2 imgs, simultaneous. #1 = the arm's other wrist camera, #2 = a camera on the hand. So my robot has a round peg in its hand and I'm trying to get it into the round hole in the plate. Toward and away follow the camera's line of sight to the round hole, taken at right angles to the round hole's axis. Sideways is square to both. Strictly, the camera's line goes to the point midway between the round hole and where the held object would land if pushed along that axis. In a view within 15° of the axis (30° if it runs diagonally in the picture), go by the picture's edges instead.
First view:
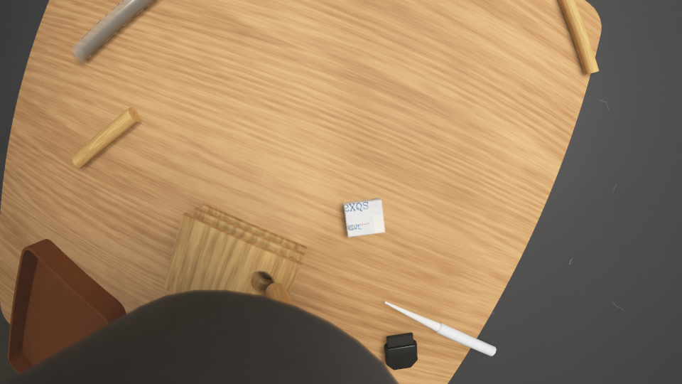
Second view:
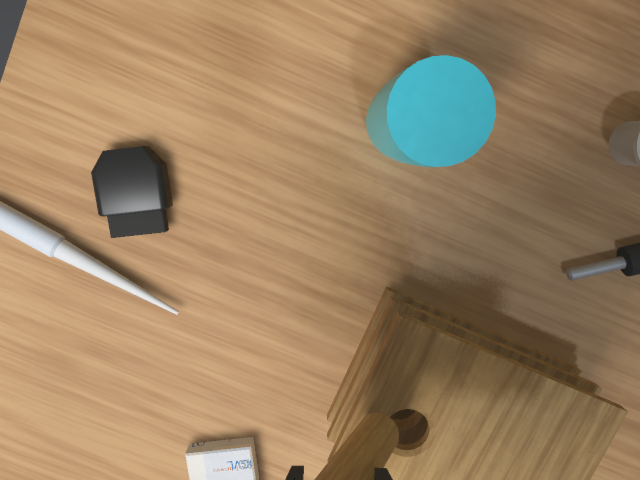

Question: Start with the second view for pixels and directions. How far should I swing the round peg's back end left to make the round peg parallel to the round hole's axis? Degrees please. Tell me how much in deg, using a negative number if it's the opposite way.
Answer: -18
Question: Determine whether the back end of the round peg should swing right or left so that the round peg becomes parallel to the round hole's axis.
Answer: right
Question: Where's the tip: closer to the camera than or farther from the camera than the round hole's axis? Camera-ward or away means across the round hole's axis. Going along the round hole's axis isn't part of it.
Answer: closer
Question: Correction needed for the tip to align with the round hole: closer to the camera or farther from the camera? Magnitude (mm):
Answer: farther, 4.6 mm
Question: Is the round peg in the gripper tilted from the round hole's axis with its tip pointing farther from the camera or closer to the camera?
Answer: farther
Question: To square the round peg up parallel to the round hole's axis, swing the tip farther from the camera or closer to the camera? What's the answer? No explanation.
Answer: closer
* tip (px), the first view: [275, 291]
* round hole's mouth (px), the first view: [261, 283]
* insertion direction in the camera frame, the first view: [0.00, -0.16, 0.99]
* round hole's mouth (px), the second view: [408, 432]
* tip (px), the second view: [378, 433]
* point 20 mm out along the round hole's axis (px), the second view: [420, 472]
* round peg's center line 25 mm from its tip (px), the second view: [351, 473]
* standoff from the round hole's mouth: 5.3 mm
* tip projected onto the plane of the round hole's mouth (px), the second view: [376, 423]
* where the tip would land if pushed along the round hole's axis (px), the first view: [277, 287]
